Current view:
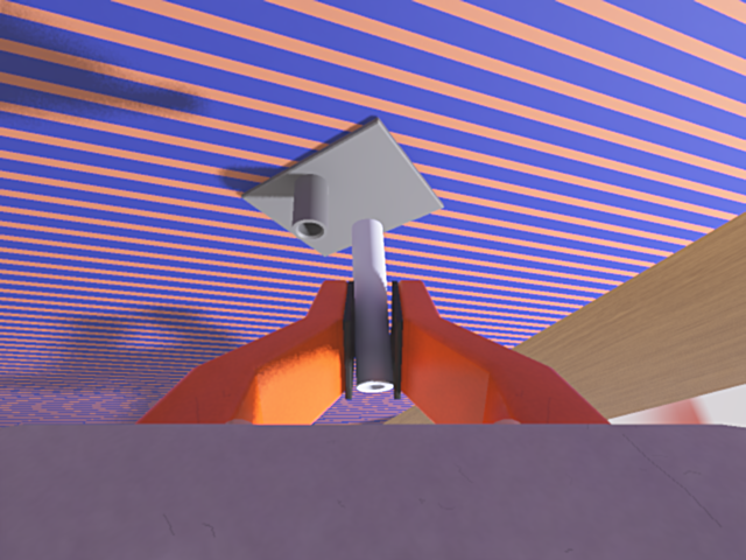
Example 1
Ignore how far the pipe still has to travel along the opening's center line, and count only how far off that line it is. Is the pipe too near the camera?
Yes
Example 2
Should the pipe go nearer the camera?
No
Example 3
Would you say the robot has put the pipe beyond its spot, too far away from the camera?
No
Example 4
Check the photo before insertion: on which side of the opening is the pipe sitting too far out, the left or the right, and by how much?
The right, 22 mm
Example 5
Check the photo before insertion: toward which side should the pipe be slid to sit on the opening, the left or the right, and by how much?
The left, 22 mm
